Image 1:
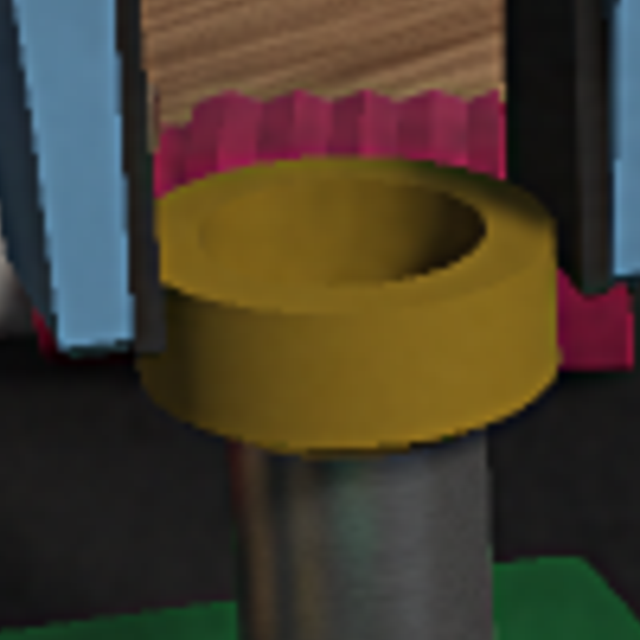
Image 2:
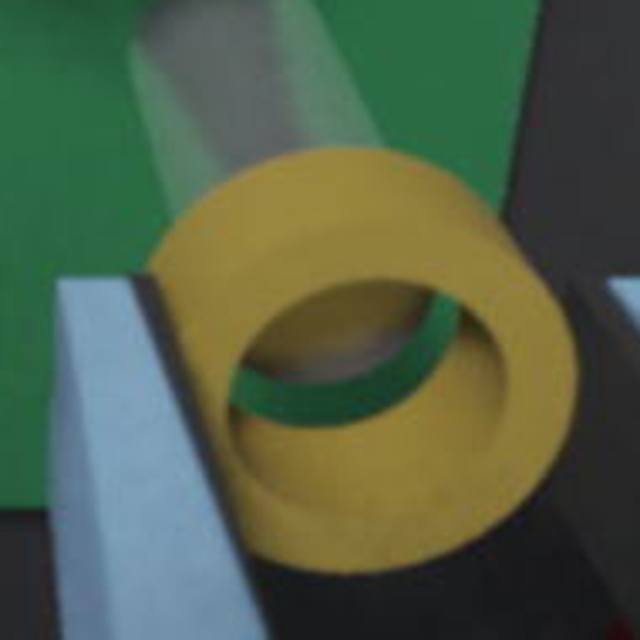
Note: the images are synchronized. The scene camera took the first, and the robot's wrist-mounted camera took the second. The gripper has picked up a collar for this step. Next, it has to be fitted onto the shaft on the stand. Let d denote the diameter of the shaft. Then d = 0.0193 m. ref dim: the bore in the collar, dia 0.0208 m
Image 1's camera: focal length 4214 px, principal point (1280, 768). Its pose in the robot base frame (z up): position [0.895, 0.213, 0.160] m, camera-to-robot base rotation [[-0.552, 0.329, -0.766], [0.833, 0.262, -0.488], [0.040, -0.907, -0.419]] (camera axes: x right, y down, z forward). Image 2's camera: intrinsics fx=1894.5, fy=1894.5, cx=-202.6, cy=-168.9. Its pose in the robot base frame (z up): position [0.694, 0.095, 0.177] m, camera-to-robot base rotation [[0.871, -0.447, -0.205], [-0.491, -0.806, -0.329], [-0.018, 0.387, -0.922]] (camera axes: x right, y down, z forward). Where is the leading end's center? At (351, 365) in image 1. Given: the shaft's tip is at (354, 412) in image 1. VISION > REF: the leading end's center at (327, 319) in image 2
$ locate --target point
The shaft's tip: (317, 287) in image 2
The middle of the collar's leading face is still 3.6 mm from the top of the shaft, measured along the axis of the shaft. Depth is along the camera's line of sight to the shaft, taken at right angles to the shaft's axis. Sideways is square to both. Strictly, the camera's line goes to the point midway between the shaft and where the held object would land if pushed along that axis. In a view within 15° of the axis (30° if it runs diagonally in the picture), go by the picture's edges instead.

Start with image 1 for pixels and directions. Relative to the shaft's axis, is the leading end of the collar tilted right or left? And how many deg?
0°
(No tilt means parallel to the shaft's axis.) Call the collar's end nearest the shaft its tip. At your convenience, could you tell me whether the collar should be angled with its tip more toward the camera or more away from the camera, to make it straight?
Toward
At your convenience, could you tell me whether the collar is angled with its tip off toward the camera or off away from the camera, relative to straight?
Away
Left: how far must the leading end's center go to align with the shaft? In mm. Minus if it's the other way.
-0.1
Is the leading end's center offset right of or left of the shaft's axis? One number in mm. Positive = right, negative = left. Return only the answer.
-0.1
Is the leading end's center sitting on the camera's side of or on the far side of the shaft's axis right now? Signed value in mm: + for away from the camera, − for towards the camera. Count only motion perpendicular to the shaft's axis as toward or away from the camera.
+0.4
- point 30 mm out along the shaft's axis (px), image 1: (333, 21)
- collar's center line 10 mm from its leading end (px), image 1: (343, 240)
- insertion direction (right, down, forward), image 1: [-0.04, 0.91, 0.42]
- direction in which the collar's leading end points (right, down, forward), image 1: [-0.05, 0.87, 0.49]
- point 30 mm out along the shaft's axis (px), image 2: (423, 562)
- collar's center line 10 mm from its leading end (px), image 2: (363, 395)
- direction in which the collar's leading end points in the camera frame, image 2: [-0.01, -0.32, 0.95]
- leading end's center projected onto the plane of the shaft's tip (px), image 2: (316, 291)
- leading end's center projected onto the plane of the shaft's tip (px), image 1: (353, 411)
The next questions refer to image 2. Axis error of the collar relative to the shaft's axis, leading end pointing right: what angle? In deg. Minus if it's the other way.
-3
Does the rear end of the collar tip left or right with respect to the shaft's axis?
right
